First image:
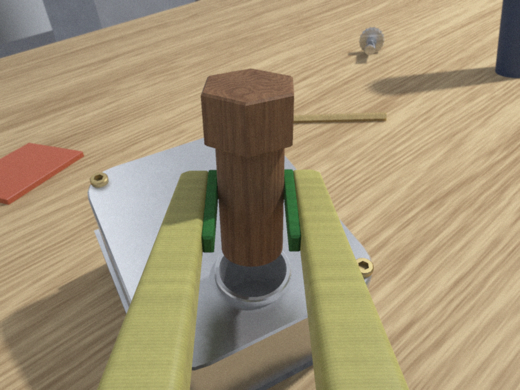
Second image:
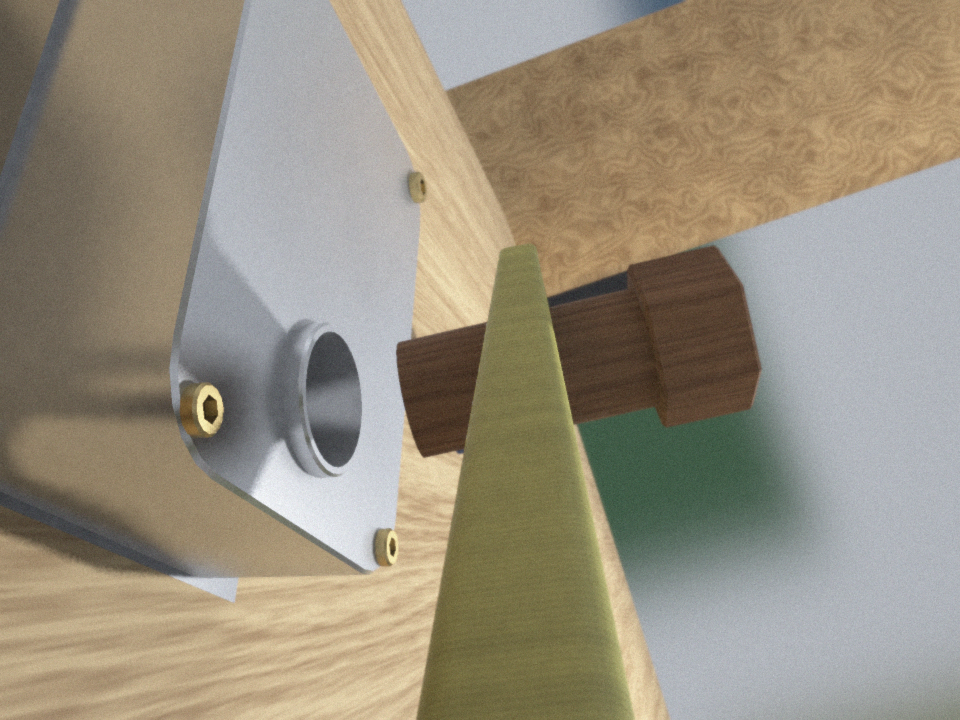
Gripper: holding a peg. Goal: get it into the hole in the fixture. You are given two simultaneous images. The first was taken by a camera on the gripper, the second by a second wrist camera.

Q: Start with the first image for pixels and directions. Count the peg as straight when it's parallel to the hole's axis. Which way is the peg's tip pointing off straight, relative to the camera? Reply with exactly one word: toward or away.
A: toward
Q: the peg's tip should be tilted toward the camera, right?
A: no
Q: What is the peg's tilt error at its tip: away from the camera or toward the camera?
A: The tip is off by 13° toward the camera.
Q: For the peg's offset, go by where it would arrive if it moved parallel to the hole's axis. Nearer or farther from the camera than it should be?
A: nearer
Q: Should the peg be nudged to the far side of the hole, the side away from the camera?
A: Yes
